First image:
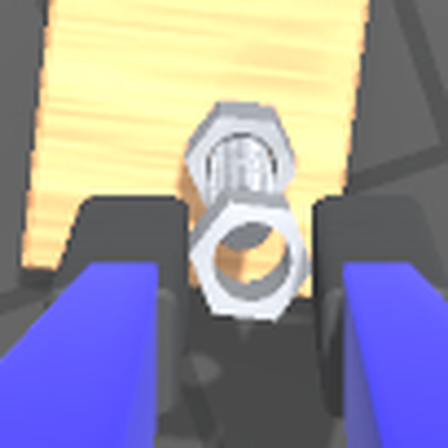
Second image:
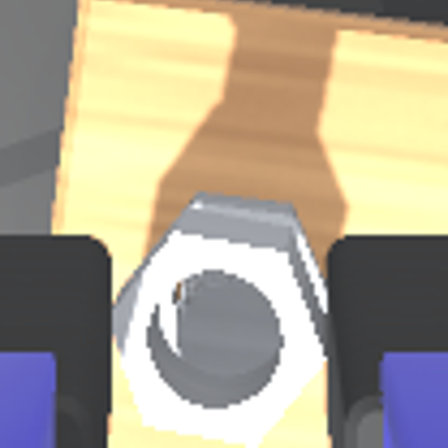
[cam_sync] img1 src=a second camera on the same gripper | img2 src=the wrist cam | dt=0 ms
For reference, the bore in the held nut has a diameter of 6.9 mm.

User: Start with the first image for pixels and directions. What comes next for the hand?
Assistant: Tilt the held nut's rear end 5° to the left and 7° away from the viewer, pivoting on its leading end. Move the held nut 2 mm toward the viewer. Then push it straight on.
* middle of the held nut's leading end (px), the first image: [246, 242]
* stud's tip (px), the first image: [242, 221]
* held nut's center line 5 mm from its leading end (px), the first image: [252, 261]
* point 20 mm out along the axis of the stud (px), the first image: [246, 332]
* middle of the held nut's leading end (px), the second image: [224, 308]
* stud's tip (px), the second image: [231, 337]
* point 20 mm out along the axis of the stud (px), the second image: [225, 420]
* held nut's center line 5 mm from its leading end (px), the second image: [215, 338]
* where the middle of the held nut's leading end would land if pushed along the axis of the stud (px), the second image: [225, 305]
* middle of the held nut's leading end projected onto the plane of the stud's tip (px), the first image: [246, 238]
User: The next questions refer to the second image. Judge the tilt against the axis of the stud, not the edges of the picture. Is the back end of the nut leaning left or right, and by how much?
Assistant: Left, 5°
